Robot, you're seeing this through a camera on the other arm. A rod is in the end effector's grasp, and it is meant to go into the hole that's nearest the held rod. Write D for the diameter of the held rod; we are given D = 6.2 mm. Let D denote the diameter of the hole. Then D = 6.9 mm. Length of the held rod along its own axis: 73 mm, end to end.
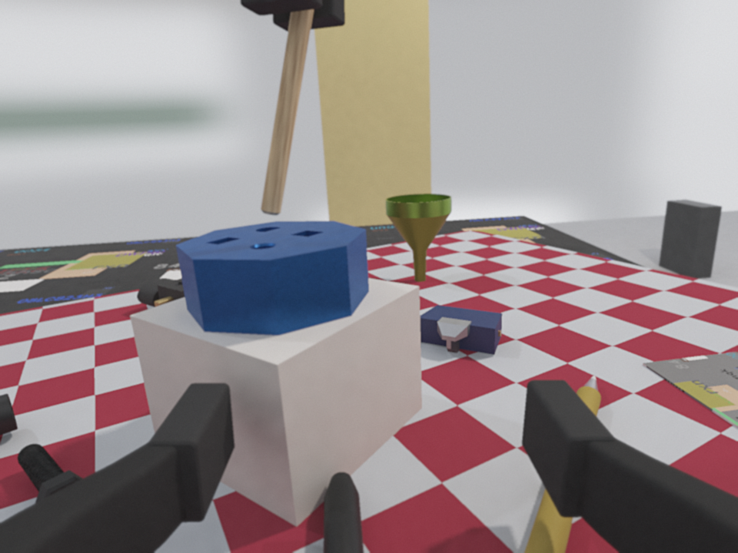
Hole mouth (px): x=263, y=246

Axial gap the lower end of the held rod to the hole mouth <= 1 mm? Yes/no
No
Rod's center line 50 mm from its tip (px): x=297, y=44
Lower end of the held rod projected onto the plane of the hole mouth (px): x=273, y=243
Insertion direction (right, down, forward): [0.05, 0.96, 0.29]

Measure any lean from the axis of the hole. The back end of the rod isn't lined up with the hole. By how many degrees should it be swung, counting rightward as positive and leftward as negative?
-15°

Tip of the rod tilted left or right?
Left
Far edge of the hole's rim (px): x=263, y=243
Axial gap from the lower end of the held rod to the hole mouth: 9 mm

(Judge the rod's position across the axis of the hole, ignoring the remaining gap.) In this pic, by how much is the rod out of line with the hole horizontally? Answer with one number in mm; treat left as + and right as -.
-3 mm
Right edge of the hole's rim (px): x=274, y=244
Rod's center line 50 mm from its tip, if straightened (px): x=250, y=37
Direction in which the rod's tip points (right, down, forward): [-0.20, 0.96, 0.19]
